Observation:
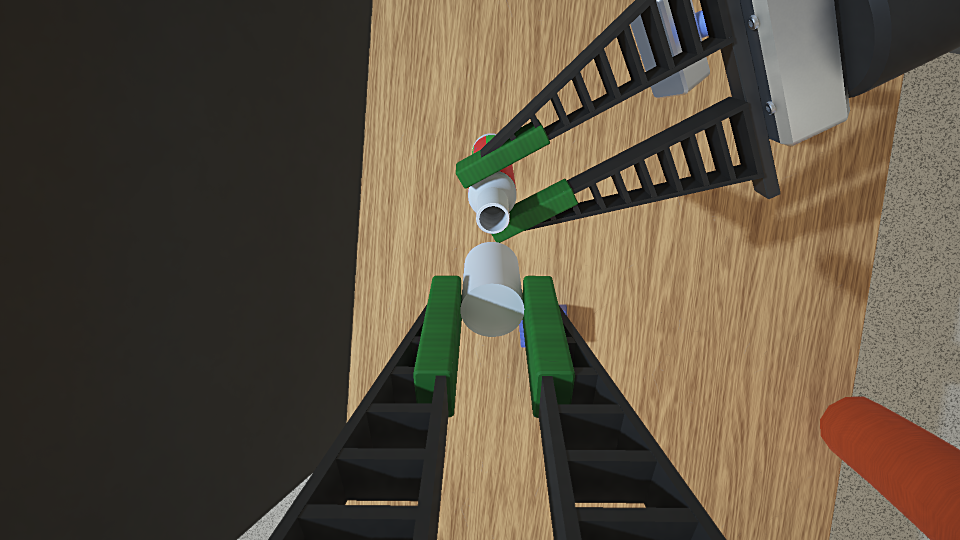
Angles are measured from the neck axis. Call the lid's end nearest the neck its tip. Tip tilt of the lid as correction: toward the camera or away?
As correction, the tip should be tilted 2° toward the camera.

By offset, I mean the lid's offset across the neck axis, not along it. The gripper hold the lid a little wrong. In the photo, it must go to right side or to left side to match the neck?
Right side

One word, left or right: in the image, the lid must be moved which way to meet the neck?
right

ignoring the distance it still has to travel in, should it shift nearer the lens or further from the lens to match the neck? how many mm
nearer the lens, 3 mm
